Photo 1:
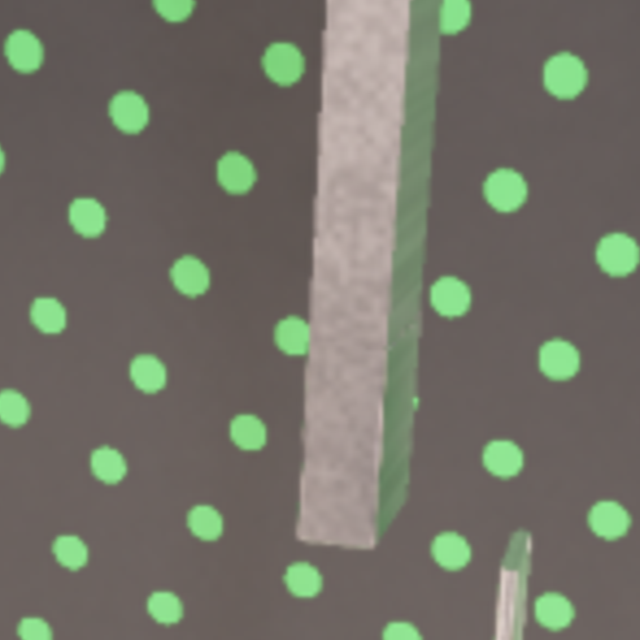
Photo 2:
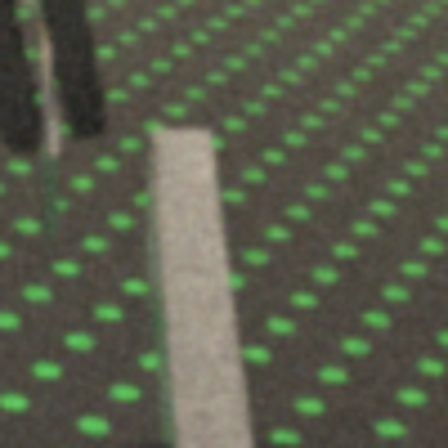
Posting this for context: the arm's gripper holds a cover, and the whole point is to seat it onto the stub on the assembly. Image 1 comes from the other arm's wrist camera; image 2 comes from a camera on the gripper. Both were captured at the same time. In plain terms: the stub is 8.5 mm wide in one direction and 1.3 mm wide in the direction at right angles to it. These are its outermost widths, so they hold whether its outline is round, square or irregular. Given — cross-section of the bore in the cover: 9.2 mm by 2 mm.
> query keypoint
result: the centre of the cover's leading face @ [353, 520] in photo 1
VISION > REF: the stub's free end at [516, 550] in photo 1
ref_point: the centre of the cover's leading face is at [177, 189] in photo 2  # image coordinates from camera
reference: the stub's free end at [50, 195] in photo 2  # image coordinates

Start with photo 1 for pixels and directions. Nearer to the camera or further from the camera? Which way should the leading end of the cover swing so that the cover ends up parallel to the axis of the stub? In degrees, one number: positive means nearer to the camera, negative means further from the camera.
-2
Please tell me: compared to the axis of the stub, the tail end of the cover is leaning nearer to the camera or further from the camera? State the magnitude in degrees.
2° further
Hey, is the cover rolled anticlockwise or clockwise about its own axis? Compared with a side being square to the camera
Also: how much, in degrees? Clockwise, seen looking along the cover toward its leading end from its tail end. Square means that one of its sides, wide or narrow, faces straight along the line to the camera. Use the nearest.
11° clockwise
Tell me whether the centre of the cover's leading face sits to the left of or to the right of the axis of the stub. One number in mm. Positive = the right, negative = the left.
-11.8
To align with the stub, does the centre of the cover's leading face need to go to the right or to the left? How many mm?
11.8 mm right
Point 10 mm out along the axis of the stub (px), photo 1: [528, 417]
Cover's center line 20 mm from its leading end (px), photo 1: [371, 244]
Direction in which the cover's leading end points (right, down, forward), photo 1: [-0.06, 0.93, 0.37]
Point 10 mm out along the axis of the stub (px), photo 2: [51, 245]
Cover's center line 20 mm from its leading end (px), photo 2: [189, 302]
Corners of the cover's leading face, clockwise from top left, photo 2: [149, 128], [210, 128], [205, 249], [146, 249]
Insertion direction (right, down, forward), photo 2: [0.00, -0.51, 0.86]
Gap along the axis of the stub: 1.3 mm
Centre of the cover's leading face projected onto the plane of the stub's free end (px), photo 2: [177, 183]
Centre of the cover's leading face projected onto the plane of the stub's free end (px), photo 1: [352, 536]
